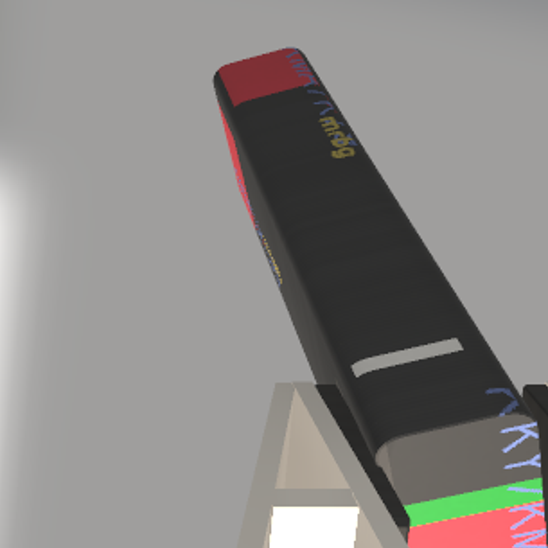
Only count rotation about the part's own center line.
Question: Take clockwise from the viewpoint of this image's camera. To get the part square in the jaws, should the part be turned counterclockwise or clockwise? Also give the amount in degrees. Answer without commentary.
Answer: clockwise, 18°

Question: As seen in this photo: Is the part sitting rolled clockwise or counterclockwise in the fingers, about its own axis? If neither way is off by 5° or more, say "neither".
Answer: counterclockwise

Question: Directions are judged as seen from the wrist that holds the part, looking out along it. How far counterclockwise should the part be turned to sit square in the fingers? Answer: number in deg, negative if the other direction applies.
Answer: -18
